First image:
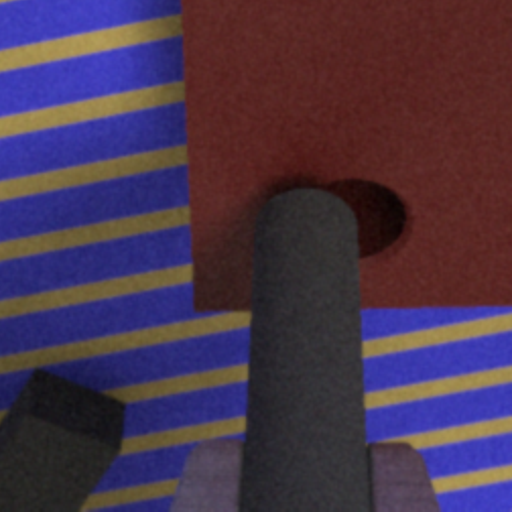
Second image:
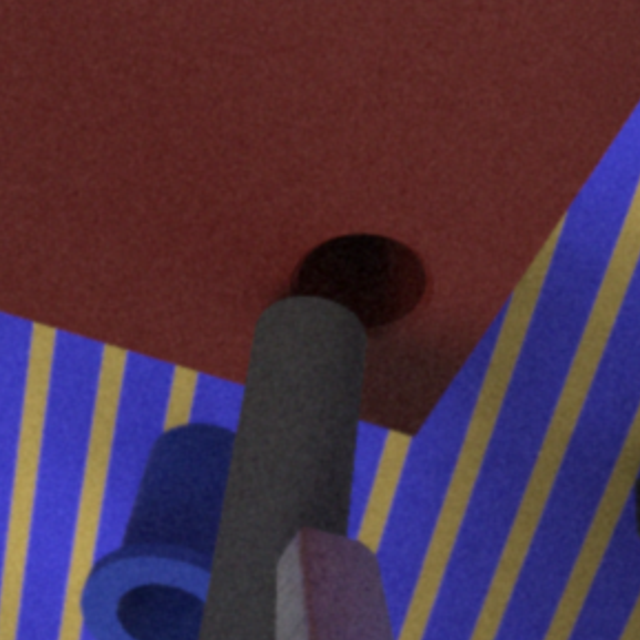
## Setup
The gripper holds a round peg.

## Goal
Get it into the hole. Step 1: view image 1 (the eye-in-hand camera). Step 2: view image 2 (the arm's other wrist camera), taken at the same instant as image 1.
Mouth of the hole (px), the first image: x=349, y=225
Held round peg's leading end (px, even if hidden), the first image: x=305, y=219
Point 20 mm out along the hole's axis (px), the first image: x=363, y=391
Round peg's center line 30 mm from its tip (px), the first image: x=305, y=472
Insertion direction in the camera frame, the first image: [-0.04, -0.56, 0.83]
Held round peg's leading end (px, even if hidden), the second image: x=311, y=326
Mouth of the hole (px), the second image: x=361, y=287
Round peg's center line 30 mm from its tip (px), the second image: x=271, y=619
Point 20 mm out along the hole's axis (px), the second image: x=365, y=464
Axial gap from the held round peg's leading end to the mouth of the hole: 2 mm
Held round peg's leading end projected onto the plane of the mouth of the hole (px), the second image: x=312, y=311
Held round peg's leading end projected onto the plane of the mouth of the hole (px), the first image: x=305, y=205
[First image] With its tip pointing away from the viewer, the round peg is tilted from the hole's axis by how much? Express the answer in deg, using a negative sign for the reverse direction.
5
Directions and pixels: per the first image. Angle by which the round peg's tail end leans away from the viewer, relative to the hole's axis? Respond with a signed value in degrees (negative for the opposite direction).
-5
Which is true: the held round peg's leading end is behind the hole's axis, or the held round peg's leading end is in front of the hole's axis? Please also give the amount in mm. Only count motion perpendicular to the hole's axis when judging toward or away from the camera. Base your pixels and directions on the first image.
In front, 3 mm
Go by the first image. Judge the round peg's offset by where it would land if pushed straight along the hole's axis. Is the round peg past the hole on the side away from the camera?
No
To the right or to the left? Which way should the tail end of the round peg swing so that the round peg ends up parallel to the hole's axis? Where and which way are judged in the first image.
Right
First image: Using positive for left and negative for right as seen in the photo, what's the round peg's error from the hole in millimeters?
+4 mm
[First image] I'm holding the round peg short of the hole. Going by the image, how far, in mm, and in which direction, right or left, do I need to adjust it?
4 mm, right
